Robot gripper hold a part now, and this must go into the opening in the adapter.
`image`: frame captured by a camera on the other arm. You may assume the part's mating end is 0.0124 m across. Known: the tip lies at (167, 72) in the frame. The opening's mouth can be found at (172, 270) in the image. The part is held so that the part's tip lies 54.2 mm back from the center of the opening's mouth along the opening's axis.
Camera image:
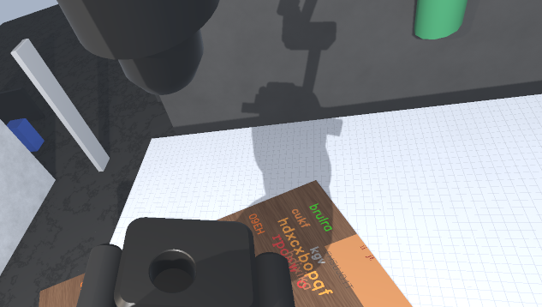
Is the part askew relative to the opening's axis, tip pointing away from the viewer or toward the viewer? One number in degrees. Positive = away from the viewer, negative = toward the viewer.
11
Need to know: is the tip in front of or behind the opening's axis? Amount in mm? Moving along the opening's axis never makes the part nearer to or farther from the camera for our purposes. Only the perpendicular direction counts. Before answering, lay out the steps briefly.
Tip at (167, 72), opening at (172, 270)
Gap along the axis ≈ 54.2 mm
Pushed straight in, it lands at (173, 251)
Its miss has a component of 19.0 px away from the viewer
Scale that way ≈ 3.18 px/mm
Offset = 19.0 / 3.18 = 6.0 mm
Answer: Behind, 6.0 mm
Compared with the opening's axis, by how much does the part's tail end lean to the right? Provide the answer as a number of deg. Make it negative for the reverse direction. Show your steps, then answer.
Tip at (167, 72)
10 mm back along its center line: (148, 12)
If it were straight, that would be at (165, 2)
The difference has a component of 17.7 px to the left
At about 7.6 px/mm, that's 17.7 / 7.6 = 2.3 mm
Its tail end leans asin(2.3 / 10) = 13° that way, so its tip points to the right
Answer: -13
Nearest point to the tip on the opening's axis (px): (165, 94)
